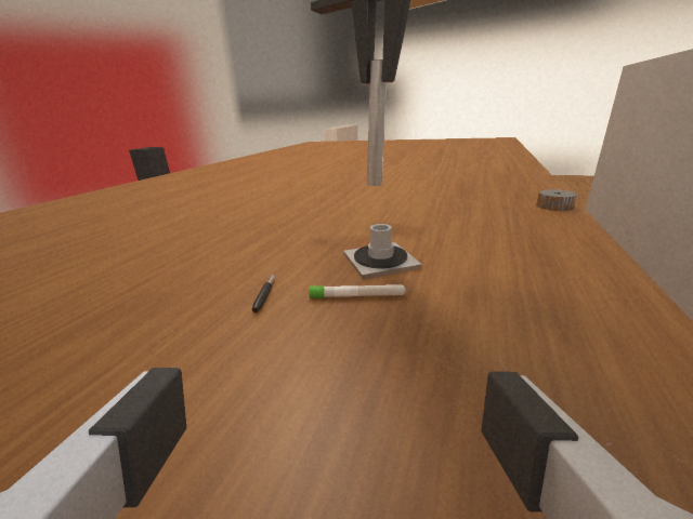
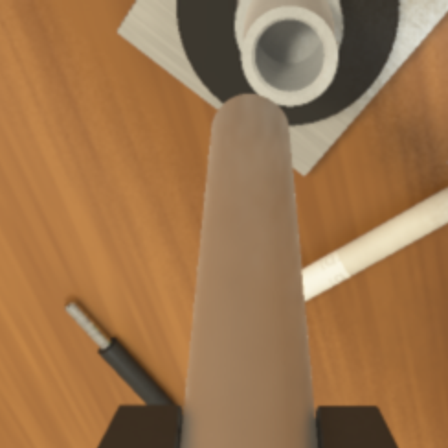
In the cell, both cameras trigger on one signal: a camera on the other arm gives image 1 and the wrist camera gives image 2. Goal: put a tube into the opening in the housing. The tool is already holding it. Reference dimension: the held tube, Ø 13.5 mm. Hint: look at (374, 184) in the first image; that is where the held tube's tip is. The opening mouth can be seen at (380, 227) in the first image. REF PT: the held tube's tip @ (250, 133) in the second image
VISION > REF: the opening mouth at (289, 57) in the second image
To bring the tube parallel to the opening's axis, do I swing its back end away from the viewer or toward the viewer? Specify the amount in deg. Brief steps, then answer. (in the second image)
Tip at (250, 133)
50 mm back along its center line: (250, 275)
If it were straight, that would be at (240, 294)
The difference has a component of 18.7 px toward the viewer
At about 6.61 px/mm, that's 18.7 / 6.61 = 2.8 mm
Its back end leans asin(2.8 / 50) = 3° that way, so its tip points away from the viewer
So: 3 degrees away
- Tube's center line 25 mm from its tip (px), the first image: (375, 155)
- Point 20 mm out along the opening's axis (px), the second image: (290, 95)
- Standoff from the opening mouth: 38.9 mm
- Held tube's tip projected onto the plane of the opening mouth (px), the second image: (255, 54)
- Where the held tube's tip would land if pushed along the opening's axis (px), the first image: (374, 225)
